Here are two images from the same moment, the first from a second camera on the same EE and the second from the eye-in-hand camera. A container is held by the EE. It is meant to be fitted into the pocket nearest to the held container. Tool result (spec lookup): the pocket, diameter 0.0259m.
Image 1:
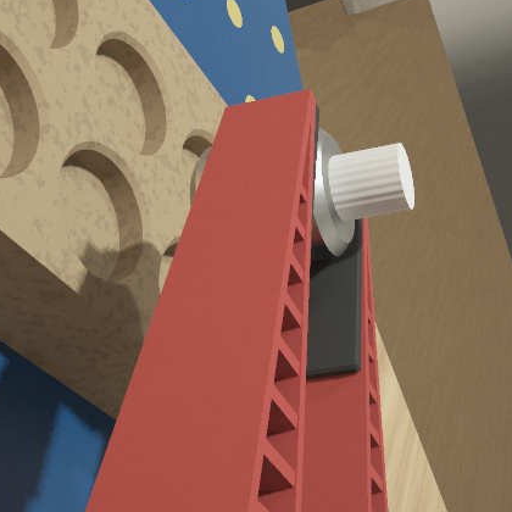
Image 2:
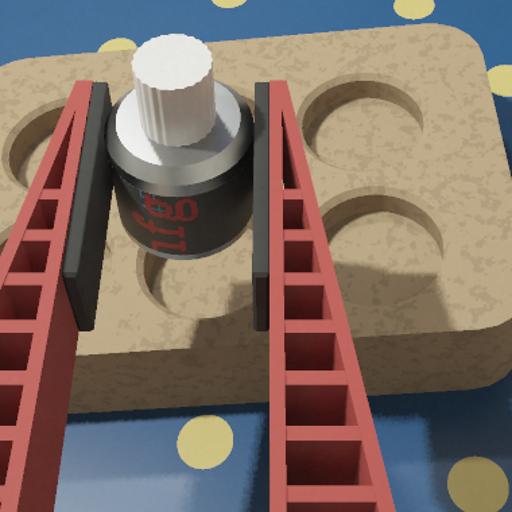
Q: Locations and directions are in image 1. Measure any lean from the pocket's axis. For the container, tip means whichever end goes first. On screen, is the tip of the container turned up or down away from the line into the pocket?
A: up
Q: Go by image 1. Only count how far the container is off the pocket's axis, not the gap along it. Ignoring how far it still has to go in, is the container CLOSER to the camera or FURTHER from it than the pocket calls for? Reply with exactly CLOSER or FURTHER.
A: CLOSER
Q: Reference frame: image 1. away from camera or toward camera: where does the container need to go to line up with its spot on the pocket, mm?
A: away from camera, 4.4 mm
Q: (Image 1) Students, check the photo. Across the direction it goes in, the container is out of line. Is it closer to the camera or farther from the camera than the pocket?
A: Closer
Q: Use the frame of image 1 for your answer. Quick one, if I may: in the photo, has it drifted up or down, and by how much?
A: Down, 5.0 mm
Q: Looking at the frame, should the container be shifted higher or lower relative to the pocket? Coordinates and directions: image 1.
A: Higher
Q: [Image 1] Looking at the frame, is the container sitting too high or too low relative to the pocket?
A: Too low
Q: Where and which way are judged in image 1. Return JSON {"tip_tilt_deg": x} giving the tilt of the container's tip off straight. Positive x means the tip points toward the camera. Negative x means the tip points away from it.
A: {"tip_tilt_deg": 4}
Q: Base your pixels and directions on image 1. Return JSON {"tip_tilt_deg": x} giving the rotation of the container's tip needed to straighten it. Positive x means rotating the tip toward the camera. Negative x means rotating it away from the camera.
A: {"tip_tilt_deg": -4}
